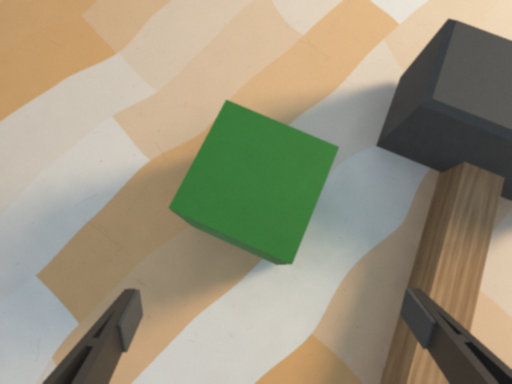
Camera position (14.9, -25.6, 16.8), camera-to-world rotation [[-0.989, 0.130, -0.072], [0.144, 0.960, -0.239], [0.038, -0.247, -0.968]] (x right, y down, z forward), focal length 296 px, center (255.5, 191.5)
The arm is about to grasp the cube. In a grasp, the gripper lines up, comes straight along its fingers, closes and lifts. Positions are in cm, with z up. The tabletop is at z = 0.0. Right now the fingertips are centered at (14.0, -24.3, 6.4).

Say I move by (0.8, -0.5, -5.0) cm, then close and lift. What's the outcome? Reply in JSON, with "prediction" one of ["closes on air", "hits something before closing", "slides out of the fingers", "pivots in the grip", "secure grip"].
{"prediction": "closes on air"}

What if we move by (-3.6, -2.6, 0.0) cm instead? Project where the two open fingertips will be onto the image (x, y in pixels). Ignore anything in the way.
(241, 209) and (477, 210)

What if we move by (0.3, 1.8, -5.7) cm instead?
(174, 327) and (347, 325)

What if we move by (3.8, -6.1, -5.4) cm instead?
(99, 184) and (258, 186)

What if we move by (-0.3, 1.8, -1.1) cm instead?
(163, 350) and (406, 347)
